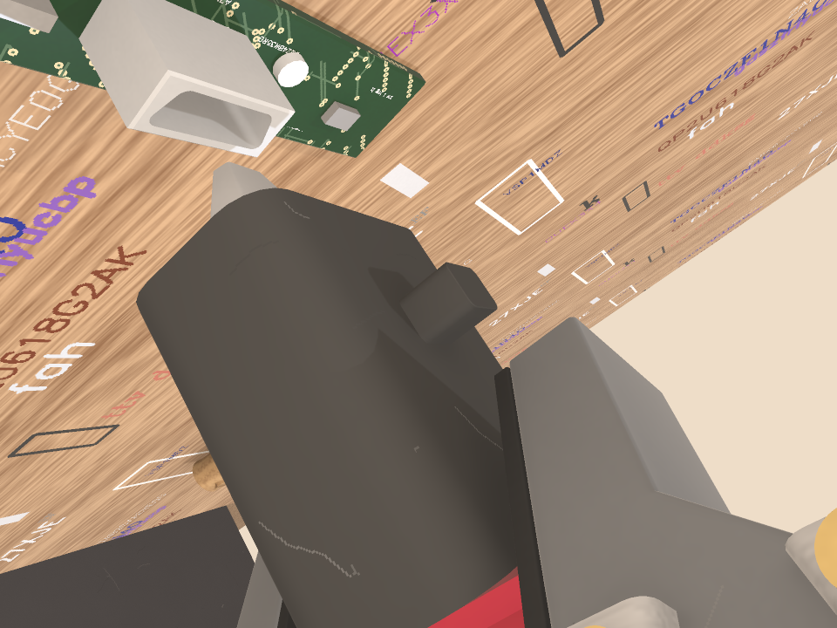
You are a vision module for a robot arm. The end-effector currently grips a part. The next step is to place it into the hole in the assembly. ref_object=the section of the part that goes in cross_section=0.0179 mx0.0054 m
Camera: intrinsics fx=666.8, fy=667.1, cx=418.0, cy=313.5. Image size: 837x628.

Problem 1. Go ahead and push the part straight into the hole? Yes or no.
No. Roll the part 6.6 degrees anticlockwise, as seen from its back end. Move the part 1.2 mm to the right and 1.7 mm further from the camera. Then slide it straight in.

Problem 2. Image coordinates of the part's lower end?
(239, 172)

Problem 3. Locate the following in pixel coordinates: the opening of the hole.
(219, 121)

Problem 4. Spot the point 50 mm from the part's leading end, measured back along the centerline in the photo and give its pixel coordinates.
(442, 518)

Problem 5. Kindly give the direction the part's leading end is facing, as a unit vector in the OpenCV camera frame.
[-0.52, -0.81, 0.27]

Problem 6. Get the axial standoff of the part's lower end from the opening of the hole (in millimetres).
9.7 mm

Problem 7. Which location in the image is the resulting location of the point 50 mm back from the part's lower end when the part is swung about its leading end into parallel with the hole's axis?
(442, 518)

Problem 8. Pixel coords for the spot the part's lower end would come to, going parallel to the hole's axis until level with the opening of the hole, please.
(207, 118)
